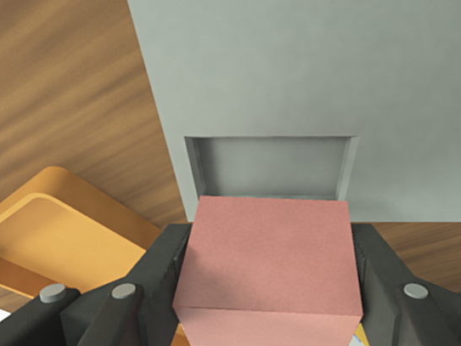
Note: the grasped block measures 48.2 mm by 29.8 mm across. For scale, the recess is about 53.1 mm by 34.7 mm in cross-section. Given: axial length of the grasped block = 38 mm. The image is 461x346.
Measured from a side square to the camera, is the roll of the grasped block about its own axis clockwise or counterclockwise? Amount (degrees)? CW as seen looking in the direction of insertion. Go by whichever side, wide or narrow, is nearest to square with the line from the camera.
Counterclockwise, 2 degrees
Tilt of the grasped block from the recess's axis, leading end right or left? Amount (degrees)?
Right, 3 degrees
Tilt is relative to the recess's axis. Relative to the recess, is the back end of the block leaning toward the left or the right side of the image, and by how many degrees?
Toward the left side, 3 degrees
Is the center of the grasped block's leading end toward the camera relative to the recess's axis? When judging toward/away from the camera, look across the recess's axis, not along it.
No
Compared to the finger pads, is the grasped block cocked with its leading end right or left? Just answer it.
Right
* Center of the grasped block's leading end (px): (272, 225)
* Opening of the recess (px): (271, 178)
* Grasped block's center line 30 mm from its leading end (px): (268, 306)
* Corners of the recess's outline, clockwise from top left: (190, 140), (352, 140), (337, 209), (205, 209)
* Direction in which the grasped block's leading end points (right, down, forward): [0.05, -0.72, 0.69]
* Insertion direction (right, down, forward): [0.00, -0.72, 0.70]
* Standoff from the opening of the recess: 1.35 cm
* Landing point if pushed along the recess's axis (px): (272, 197)
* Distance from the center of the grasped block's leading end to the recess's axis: 1.04 cm
